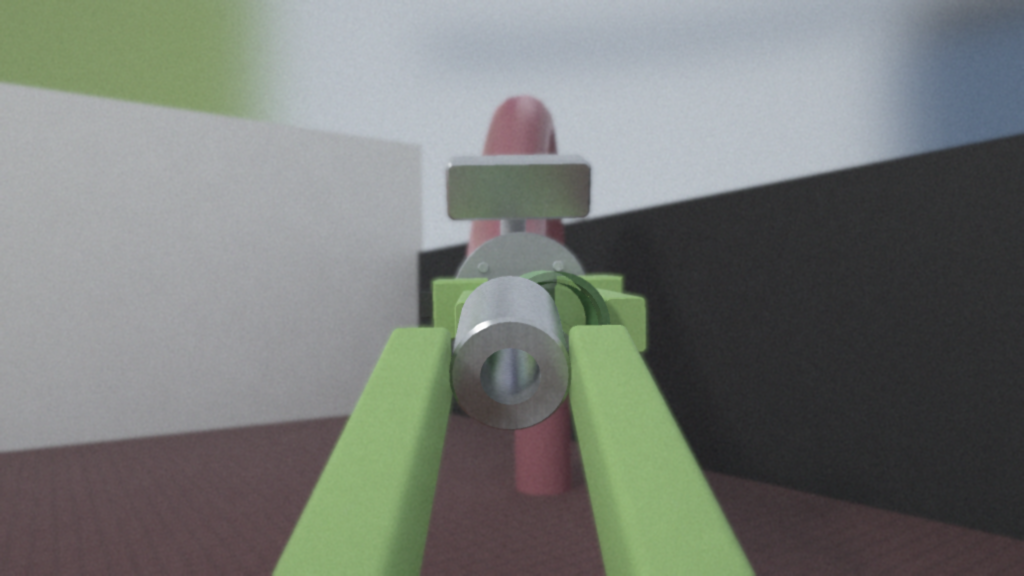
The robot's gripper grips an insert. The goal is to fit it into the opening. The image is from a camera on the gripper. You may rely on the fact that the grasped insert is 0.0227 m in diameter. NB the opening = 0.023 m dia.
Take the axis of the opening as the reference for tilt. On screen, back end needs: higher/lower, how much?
Higher, 14°
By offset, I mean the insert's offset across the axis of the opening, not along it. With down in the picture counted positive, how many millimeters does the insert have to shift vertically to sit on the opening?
3 mm
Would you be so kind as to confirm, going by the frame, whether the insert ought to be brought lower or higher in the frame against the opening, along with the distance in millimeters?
Lower, 3 mm
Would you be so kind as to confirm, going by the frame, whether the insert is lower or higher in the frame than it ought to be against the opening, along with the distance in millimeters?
Higher, 3 mm
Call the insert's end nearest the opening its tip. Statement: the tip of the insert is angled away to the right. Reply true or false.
true
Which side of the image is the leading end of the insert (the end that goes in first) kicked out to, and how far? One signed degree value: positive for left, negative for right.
-5°
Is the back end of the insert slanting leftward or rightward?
It slants leftward.
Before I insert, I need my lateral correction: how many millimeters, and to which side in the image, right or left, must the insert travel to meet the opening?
14 mm, right
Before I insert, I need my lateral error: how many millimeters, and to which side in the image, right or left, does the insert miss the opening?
14 mm, left
